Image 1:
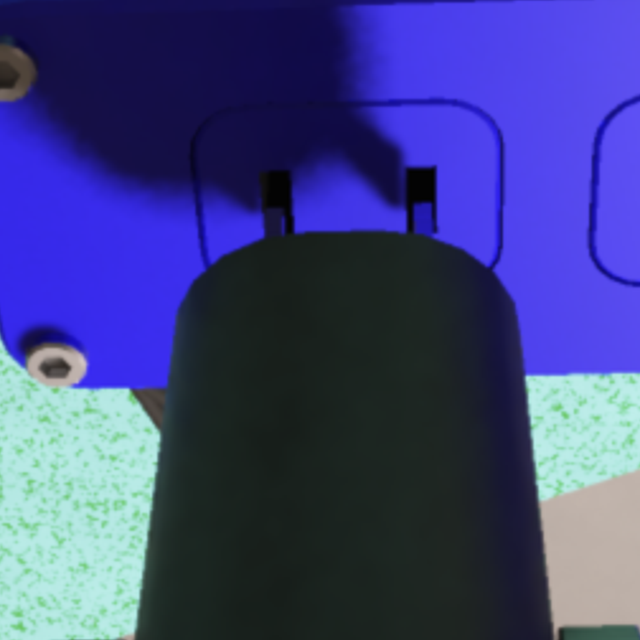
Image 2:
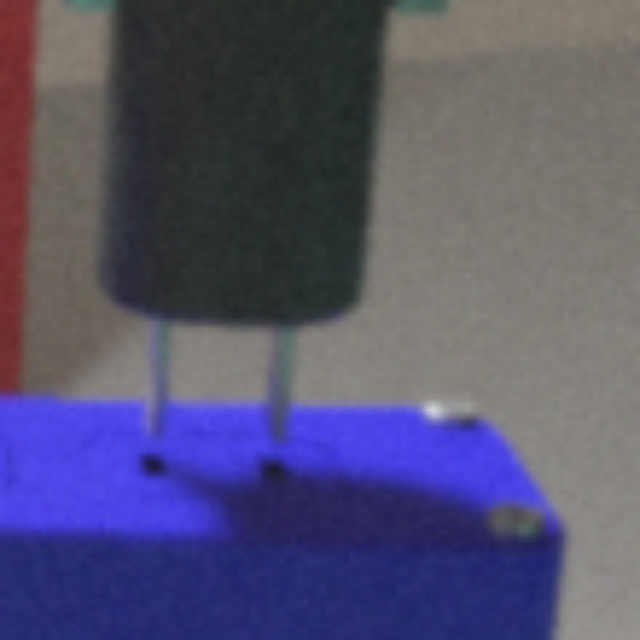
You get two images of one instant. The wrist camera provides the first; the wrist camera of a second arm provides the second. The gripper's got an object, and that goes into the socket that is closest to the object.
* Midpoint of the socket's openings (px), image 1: [349, 202]
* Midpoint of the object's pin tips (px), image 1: [349, 231]
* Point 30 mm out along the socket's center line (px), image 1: [349, 454]
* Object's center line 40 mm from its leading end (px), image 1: [346, 605]
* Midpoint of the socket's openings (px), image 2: [213, 466]
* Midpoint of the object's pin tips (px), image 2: [214, 434]
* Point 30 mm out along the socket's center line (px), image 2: [232, 194]
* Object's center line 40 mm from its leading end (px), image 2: [242, 65]
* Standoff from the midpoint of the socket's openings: 3.4 mm
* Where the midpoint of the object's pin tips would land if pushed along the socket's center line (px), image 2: [212, 464]
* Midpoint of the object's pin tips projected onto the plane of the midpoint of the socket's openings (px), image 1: [349, 206]
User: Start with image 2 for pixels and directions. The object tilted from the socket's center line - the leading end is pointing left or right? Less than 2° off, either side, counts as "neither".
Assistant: neither
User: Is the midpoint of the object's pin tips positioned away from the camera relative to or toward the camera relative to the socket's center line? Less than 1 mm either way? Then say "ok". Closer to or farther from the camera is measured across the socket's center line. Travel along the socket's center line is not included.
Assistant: ok
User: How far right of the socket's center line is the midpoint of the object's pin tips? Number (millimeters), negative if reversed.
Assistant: -0.1
